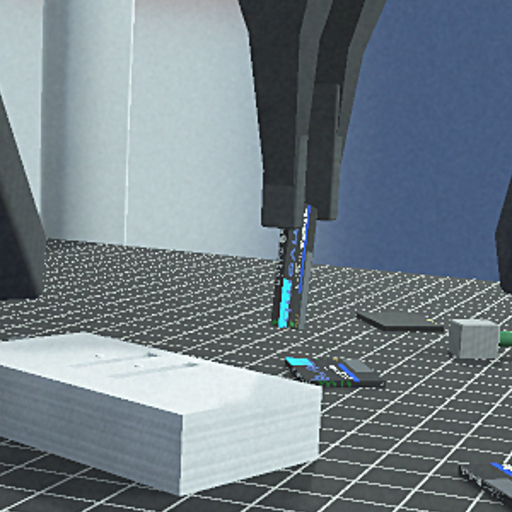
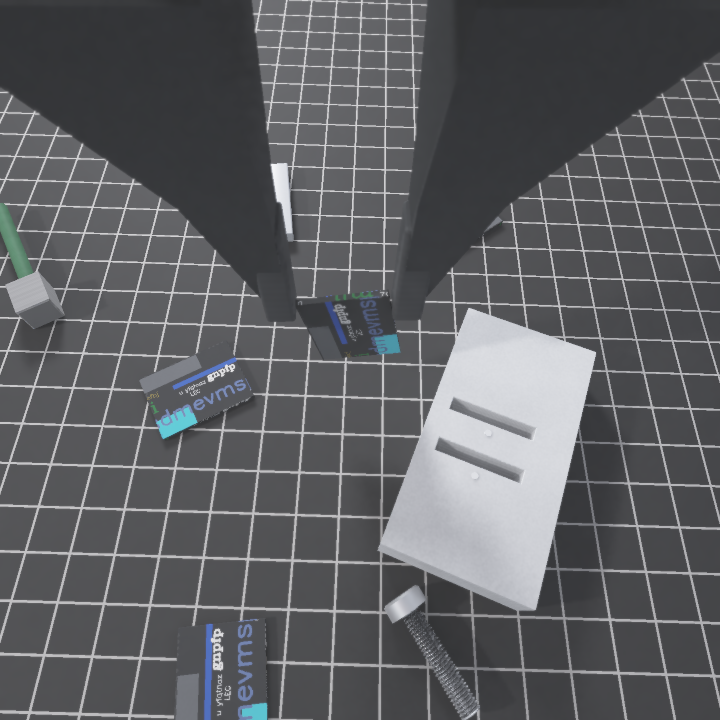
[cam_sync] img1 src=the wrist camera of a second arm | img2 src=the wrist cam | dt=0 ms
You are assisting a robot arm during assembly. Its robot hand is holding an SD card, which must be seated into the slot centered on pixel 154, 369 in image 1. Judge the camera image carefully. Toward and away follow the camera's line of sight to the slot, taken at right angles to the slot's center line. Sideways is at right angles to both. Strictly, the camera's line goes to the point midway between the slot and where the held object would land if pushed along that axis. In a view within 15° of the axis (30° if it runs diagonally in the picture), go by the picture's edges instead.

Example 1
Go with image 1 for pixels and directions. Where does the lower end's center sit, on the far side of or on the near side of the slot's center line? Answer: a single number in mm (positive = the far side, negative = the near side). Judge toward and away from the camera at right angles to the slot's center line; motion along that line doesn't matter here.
30.5
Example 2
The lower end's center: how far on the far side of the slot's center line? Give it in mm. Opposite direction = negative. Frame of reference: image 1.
30.5
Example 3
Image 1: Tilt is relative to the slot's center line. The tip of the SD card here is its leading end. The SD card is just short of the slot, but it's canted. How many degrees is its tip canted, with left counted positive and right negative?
+4°
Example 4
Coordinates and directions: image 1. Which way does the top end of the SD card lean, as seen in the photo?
Right
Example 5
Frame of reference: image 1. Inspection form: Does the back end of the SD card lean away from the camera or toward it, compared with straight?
The back end leans 10° away from the camera.
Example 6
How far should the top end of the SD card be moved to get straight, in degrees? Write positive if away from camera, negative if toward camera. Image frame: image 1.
-10°
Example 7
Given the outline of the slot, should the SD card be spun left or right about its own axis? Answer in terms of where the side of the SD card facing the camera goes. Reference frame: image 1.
Left
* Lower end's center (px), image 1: [288, 328]
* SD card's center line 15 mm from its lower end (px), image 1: [294, 269]
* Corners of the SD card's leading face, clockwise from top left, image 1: [270, 326], [278, 327], [304, 330], [297, 329]
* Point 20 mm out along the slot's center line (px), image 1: [156, 283]
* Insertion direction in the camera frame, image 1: [-0.06, 0.98, 0.21]
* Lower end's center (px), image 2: [361, 353]
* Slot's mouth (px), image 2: [492, 418]
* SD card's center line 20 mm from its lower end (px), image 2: [349, 321]
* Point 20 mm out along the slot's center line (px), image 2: [511, 393]
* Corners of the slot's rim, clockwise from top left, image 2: [453, 396], [536, 428], [532, 440], [449, 408]
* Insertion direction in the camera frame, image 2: [-0.02, 0.44, 0.90]
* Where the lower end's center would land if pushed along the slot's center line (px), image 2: [360, 361]
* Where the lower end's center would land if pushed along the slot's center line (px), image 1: [286, 351]
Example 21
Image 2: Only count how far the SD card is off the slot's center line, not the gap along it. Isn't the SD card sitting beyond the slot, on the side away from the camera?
Yes
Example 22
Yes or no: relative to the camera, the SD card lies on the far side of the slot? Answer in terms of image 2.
Yes
